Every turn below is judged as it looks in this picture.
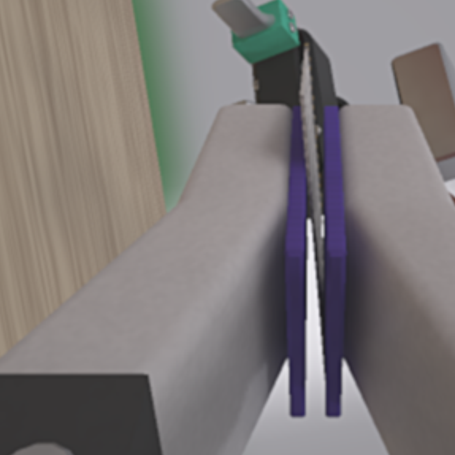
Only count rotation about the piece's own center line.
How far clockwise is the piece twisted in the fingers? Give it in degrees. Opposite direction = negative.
-5
